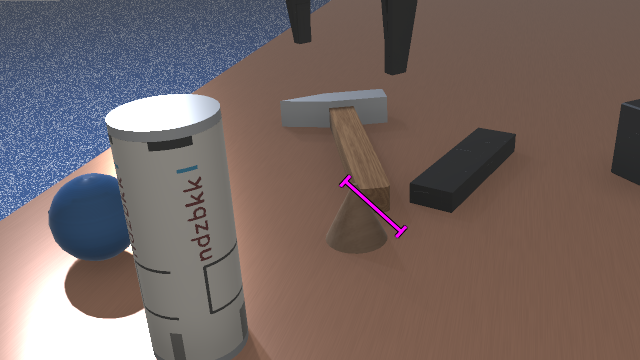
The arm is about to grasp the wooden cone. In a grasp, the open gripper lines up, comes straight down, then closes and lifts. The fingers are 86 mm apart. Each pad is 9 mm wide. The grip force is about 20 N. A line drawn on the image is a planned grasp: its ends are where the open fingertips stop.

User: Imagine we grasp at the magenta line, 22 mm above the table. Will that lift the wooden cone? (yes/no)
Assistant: no

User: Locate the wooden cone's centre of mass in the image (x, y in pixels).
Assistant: (356, 223)
